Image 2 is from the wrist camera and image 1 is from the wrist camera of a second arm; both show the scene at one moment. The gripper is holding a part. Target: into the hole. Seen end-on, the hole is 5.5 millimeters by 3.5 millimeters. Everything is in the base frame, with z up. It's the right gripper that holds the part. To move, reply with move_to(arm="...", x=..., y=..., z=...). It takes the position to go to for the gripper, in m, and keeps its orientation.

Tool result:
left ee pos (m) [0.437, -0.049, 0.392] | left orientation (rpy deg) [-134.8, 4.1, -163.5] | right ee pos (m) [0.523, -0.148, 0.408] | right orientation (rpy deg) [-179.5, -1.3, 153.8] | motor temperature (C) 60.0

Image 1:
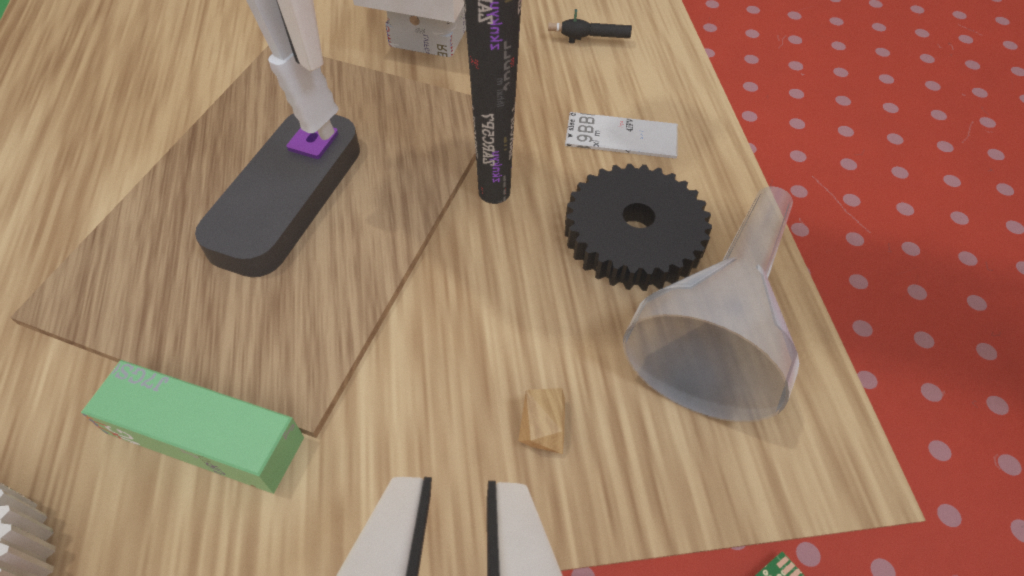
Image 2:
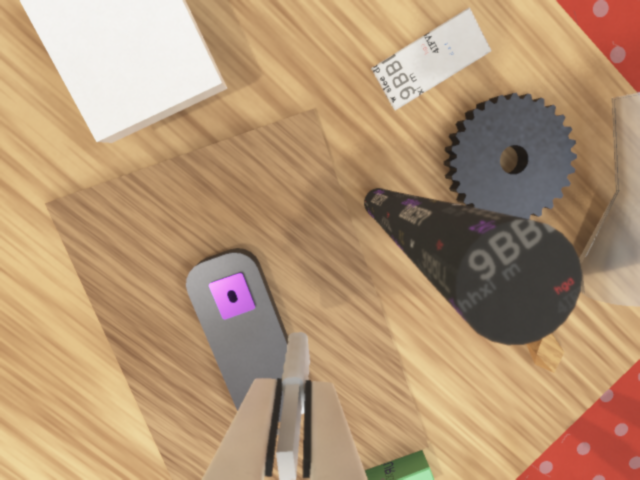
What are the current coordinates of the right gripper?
[0.523, -0.148, 0.408]
